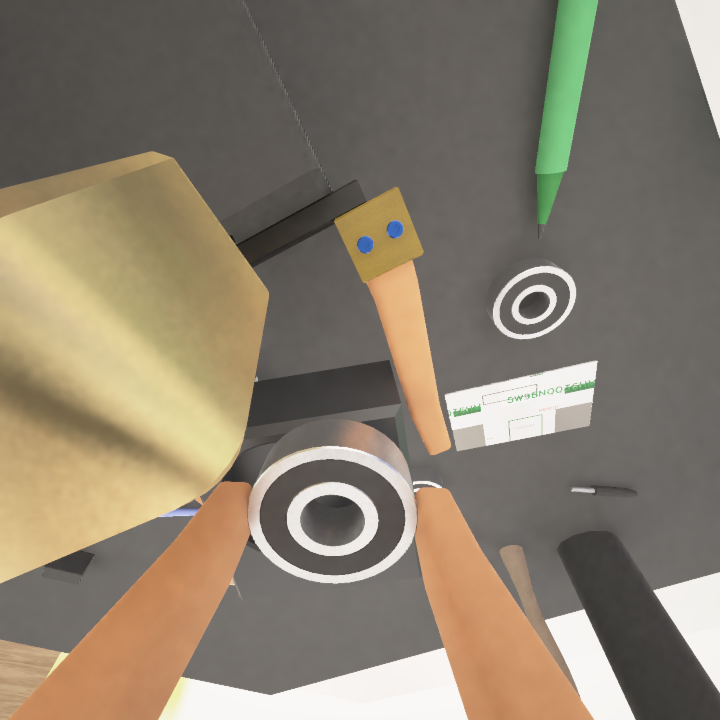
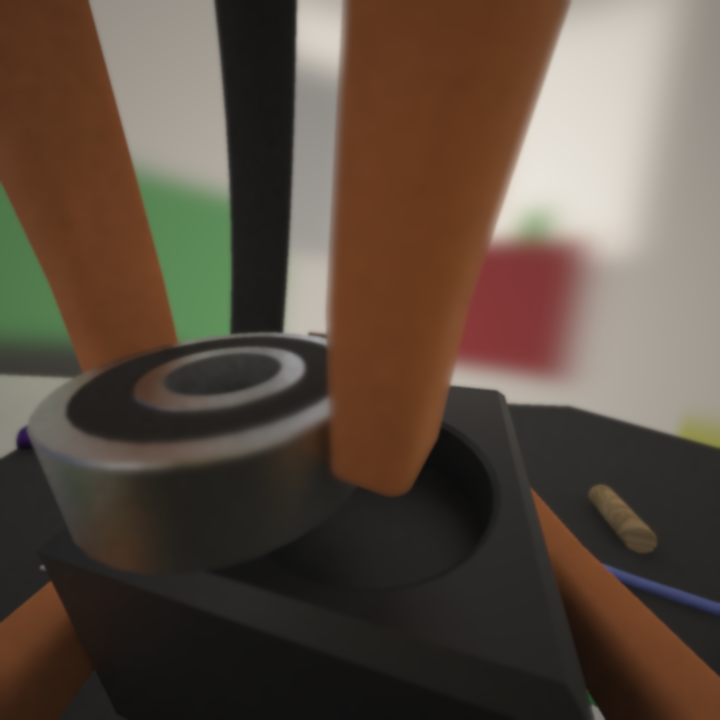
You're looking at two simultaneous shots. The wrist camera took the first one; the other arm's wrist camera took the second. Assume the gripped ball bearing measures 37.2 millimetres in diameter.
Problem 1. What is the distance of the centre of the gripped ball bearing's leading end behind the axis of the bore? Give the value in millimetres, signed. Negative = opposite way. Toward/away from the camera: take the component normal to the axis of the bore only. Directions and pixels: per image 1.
-14.2
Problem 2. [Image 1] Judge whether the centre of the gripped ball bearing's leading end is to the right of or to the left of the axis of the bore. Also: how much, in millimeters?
11.7 mm right
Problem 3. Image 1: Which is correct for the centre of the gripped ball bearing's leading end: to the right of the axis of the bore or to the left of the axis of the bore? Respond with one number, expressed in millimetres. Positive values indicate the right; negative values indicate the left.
11.7
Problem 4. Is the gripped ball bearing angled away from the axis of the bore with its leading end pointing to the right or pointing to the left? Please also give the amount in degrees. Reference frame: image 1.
0 degrees
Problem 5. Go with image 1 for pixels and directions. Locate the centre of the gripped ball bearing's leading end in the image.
(336, 485)
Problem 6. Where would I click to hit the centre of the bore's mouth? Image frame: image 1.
(287, 503)
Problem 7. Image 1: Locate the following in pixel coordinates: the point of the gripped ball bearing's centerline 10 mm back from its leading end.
(333, 515)
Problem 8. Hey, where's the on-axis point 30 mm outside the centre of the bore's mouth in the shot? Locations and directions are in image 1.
(253, 617)
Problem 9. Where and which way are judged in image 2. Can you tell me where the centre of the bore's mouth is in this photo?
(365, 464)
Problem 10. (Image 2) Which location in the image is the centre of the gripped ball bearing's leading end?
(238, 447)
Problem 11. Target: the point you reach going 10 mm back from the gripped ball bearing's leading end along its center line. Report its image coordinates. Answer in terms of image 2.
(227, 382)
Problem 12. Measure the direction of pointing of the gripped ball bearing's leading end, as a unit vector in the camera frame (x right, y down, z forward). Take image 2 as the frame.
[0.01, 0.94, 0.35]
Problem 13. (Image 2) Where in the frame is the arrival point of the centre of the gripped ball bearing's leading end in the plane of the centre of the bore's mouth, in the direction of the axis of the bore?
(244, 482)
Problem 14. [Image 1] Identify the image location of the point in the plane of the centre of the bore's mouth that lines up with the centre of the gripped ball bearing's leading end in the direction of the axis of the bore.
(337, 469)
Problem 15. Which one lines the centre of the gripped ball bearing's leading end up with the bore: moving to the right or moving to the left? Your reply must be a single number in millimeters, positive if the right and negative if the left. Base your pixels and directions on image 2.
18.4
